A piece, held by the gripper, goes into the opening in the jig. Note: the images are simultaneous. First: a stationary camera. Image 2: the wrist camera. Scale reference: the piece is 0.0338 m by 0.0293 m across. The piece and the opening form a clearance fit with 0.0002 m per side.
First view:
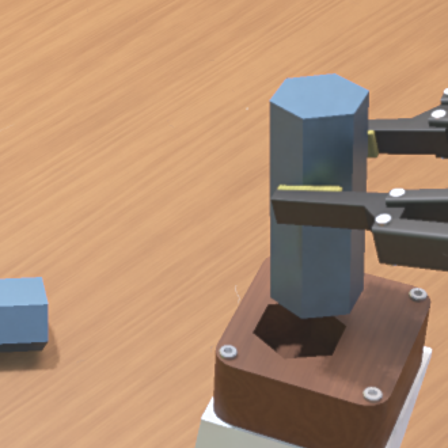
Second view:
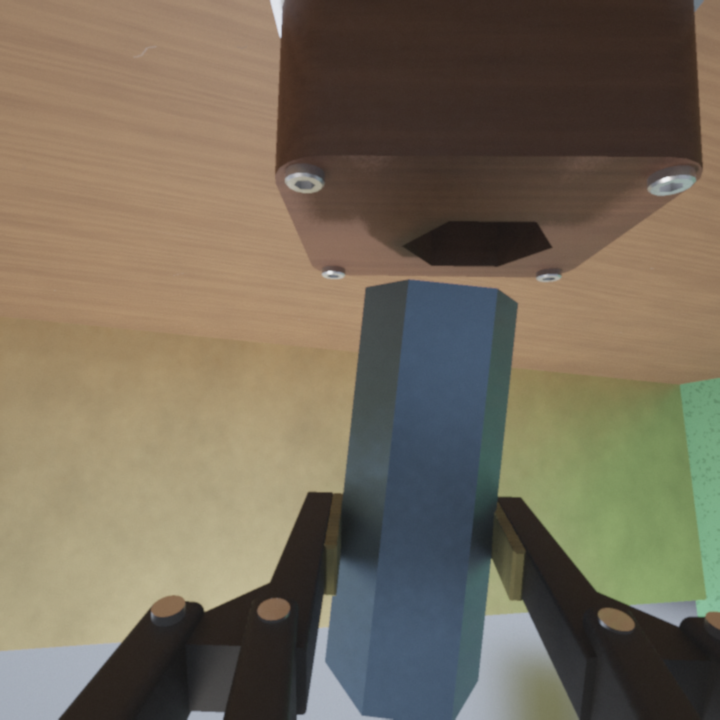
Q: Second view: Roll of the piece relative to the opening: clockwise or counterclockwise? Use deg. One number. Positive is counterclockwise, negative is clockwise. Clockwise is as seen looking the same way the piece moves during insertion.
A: -1

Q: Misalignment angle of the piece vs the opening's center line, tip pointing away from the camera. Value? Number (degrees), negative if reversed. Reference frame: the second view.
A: -4

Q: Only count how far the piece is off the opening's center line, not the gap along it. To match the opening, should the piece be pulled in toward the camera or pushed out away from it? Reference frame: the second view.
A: Pushed out

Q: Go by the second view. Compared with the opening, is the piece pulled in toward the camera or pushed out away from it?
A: Pulled in

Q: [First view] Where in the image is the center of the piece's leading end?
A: (316, 293)

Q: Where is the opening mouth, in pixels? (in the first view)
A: (299, 329)

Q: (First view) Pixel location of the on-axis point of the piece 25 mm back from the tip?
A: (317, 236)

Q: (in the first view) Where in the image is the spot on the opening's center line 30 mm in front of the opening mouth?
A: (304, 268)

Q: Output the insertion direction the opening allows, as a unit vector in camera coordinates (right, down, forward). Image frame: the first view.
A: [0.10, 0.79, 0.61]

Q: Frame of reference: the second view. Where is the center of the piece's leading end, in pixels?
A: (441, 295)

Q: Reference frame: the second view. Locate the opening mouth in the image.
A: (476, 246)

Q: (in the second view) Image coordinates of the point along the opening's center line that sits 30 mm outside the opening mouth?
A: (477, 377)

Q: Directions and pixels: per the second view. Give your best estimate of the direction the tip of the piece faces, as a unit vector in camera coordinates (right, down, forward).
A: [0.11, -0.99, 0.01]

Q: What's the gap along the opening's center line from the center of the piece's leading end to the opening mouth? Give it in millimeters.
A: 12.1 mm

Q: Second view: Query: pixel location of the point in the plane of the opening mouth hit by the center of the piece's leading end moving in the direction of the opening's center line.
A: (441, 242)

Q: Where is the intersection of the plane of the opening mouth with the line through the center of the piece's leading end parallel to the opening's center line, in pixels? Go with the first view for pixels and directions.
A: (314, 317)

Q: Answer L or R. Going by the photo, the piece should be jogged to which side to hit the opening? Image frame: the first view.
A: L

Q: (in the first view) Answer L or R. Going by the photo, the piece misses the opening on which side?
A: R

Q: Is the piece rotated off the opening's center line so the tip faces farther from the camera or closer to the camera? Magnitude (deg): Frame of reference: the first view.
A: 6° closer

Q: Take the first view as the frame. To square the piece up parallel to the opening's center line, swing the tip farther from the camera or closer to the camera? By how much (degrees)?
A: 6° farther
